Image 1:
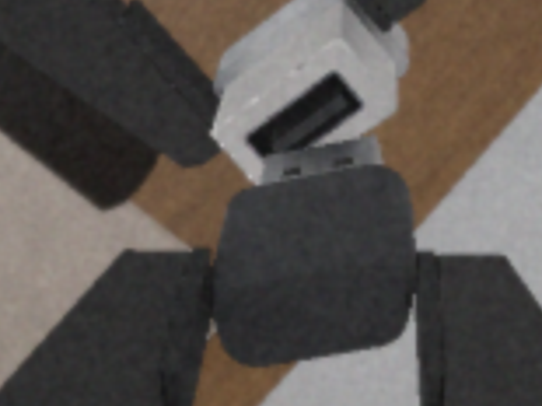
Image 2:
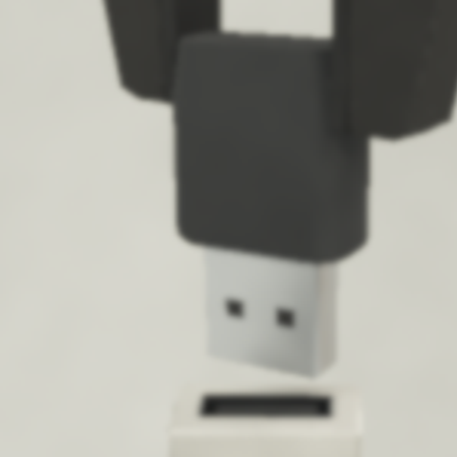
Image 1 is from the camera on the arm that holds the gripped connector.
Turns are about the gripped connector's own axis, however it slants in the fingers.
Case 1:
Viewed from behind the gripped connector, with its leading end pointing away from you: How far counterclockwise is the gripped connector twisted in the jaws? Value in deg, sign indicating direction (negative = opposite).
13
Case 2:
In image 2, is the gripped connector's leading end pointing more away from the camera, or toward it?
Away
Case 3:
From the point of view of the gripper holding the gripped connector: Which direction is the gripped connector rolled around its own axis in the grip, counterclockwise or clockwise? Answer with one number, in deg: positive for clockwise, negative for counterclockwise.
-13
